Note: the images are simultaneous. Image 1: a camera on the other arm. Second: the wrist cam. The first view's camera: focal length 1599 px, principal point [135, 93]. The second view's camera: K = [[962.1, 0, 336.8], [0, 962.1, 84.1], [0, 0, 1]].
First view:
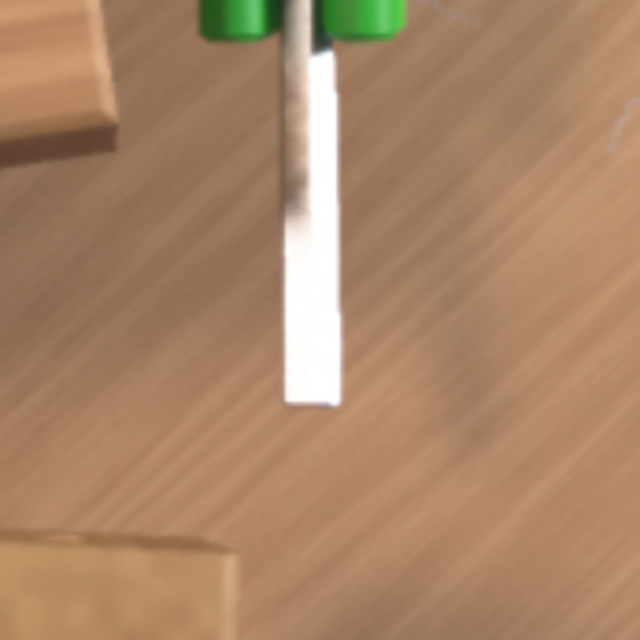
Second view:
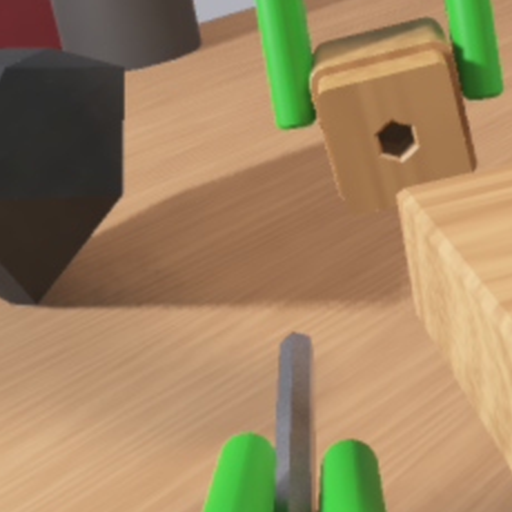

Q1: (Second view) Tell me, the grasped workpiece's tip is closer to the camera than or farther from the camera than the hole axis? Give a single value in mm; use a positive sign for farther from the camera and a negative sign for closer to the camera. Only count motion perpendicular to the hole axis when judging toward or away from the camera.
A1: +28.6
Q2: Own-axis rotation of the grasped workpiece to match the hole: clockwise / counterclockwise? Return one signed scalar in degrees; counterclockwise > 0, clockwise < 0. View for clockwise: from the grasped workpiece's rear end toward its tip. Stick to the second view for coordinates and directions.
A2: +1
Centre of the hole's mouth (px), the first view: [82, 538]
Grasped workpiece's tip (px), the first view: [310, 406]
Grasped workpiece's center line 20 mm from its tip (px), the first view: [307, 186]
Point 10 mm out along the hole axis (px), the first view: [89, 398]
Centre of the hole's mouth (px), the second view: [396, 140]
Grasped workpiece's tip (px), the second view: [296, 345]
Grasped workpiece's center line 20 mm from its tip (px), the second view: [295, 428]
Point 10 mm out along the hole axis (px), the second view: [400, 165]
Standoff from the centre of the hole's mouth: 11.2 mm
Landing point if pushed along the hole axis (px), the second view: [300, 307]
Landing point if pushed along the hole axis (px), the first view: [306, 535]
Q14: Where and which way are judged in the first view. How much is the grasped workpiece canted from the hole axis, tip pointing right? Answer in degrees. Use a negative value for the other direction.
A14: +2
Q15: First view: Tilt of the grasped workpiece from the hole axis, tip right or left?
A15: Right
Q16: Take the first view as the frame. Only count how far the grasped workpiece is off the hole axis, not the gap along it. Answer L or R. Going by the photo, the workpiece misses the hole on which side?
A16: R
